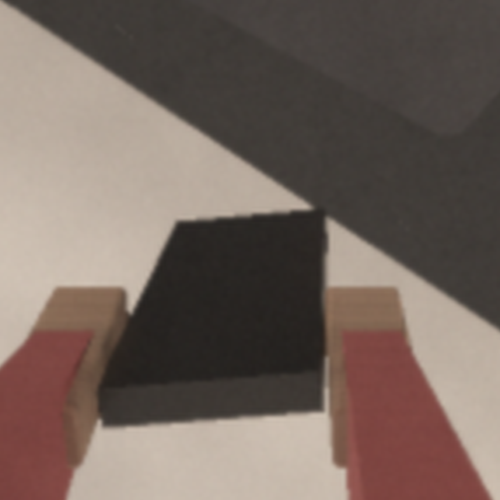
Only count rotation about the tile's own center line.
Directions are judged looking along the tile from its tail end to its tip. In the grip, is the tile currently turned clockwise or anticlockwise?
Anticlockwise

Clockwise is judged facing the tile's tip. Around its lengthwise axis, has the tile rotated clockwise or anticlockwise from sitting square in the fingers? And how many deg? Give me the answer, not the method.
6° clockwise

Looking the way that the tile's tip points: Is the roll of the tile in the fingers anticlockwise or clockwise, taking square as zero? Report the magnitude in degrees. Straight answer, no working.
6° anticlockwise
